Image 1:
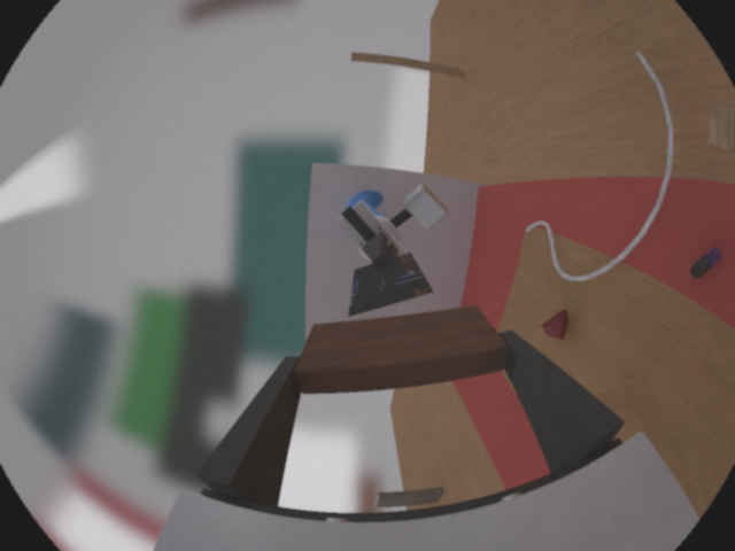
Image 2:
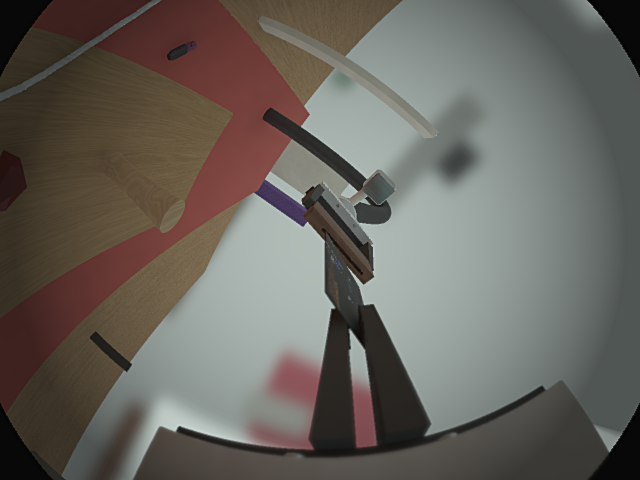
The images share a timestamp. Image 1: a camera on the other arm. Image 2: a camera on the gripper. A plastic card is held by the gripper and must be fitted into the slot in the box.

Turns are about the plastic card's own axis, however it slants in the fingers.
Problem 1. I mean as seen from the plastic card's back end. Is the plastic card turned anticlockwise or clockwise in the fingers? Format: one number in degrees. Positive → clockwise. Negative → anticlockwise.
-23
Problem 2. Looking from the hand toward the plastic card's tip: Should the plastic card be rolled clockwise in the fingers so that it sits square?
Yes
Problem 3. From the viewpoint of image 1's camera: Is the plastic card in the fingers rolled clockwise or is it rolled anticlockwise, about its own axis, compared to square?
Clockwise
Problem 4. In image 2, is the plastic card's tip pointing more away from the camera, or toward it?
Away
